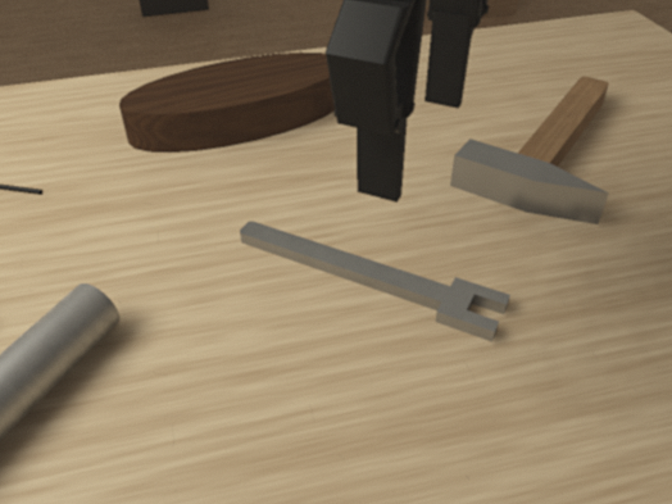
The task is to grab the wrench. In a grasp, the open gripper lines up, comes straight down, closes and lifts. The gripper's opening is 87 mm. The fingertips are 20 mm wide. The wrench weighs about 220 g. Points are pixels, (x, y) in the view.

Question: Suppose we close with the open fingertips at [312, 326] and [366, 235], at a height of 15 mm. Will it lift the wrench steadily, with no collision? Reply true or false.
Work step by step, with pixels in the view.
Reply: Way in: clear.
Between the pads: nothing. They close 6 mm short of it.
Answer: false
